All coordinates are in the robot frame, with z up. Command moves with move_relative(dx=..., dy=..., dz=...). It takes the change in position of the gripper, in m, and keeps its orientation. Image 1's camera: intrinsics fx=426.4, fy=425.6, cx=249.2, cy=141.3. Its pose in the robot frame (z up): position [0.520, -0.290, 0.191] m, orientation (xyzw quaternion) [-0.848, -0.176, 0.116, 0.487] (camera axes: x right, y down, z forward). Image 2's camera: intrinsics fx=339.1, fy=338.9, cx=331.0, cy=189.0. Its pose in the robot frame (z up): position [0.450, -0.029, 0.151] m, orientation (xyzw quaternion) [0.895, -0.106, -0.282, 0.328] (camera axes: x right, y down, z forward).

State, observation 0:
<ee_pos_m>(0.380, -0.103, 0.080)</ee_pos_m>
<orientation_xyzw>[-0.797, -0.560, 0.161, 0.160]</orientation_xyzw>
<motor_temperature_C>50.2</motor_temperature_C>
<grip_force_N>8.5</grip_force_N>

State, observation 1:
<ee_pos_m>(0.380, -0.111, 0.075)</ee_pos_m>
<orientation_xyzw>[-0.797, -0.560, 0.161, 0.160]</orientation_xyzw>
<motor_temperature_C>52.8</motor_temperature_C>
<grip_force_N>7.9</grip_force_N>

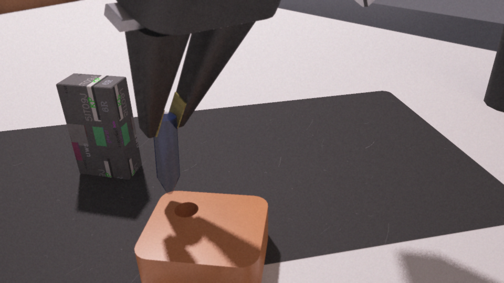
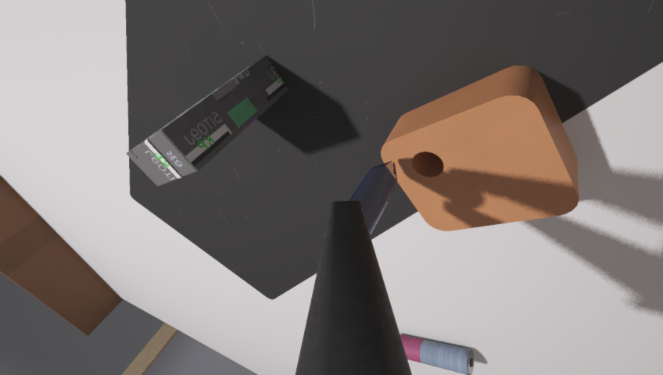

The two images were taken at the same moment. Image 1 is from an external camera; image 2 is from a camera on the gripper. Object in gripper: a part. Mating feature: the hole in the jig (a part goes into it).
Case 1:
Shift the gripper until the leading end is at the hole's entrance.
move_relative(dx=0.015, dy=-0.005, dz=-0.005)
